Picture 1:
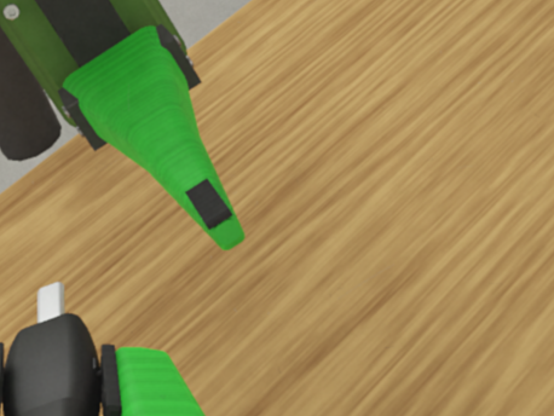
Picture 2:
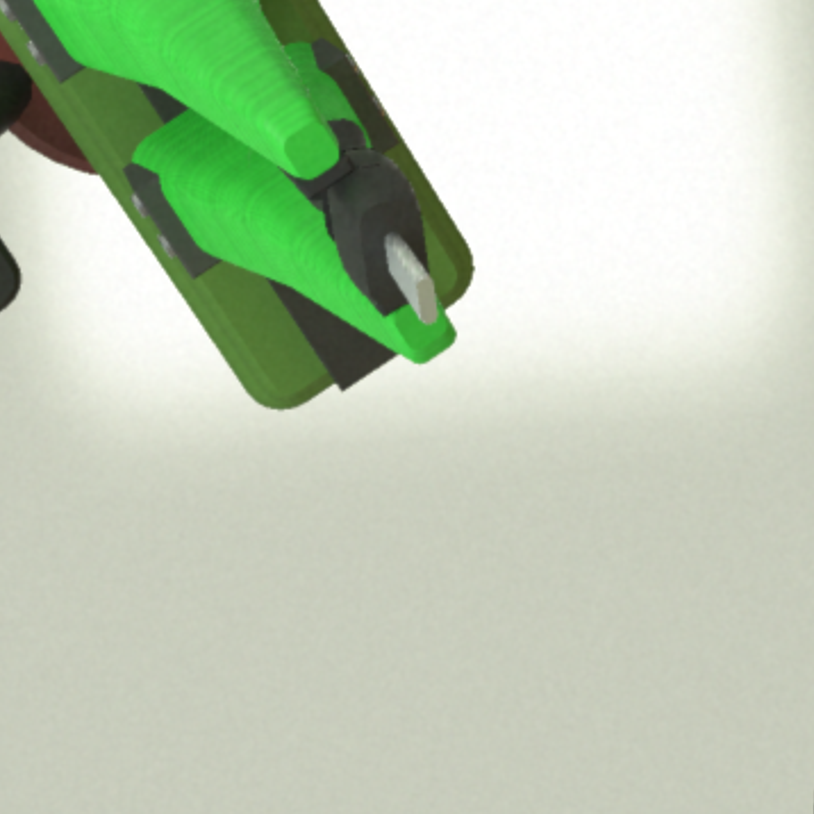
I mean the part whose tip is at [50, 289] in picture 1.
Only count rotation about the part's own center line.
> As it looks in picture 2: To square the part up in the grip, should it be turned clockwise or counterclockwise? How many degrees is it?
counterclockwise, 23 deg
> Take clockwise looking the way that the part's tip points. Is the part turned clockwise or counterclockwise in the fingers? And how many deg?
counterclockwise, 23 deg
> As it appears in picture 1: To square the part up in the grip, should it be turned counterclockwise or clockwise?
clockwise
